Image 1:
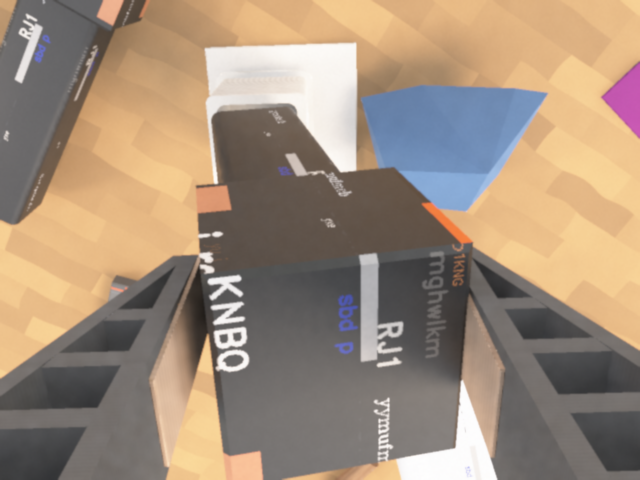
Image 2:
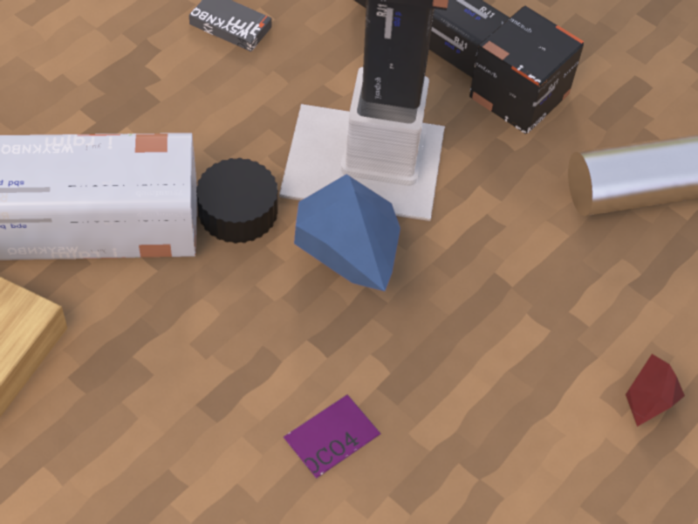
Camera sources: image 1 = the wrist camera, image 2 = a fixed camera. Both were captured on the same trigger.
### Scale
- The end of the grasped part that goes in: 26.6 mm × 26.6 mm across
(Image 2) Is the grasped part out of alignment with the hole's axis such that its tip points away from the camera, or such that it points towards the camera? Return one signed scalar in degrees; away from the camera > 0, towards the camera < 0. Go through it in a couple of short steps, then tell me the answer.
If it were straight, the grasped part would be seen about 43° from end-on
It's seen about 32° from end-on
Its back end leans 43 - 32 = 11° towards the camera, so its tip points away from the camera
So: 11
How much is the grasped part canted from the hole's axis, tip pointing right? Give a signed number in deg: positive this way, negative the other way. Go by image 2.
1
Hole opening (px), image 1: (259, 143)
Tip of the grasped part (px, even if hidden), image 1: (255, 149)
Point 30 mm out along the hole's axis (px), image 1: (250, 170)
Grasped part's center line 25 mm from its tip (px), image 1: (264, 172)
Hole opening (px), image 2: (389, 97)
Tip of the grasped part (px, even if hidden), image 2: (394, 81)
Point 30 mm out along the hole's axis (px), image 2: (394, 52)
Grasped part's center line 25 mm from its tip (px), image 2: (397, 50)
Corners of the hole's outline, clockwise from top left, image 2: (364, 71), (422, 80), (415, 124), (355, 115)
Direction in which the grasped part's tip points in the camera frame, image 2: [-0.01, 0.39, 0.92]
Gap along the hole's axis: 11.6 mm
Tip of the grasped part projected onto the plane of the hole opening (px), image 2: (392, 98)
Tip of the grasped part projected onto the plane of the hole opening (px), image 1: (258, 140)
